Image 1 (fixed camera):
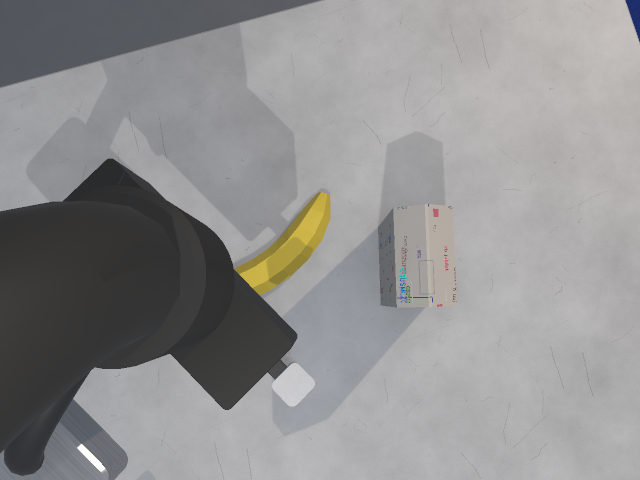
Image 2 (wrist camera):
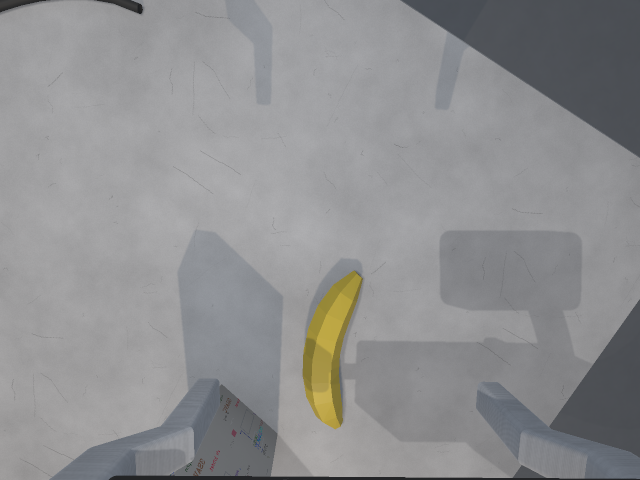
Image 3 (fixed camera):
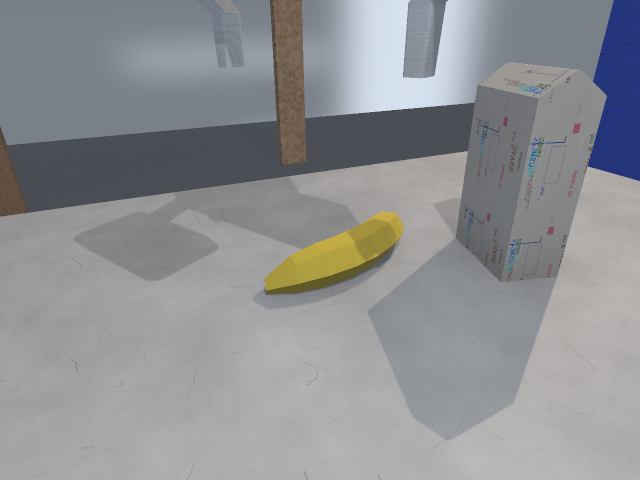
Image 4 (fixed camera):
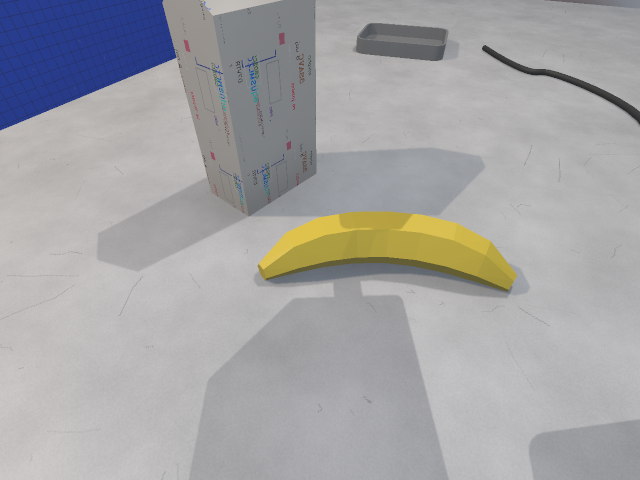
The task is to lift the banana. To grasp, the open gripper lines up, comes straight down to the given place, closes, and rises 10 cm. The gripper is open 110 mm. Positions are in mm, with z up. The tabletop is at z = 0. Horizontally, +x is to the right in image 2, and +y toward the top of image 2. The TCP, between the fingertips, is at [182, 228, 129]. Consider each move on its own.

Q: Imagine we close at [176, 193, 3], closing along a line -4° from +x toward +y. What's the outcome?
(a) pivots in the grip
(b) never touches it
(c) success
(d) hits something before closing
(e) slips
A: c

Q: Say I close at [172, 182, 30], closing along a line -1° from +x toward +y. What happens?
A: The fingers miss it, and close on air.

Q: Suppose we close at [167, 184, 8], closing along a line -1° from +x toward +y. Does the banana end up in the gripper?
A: Yes
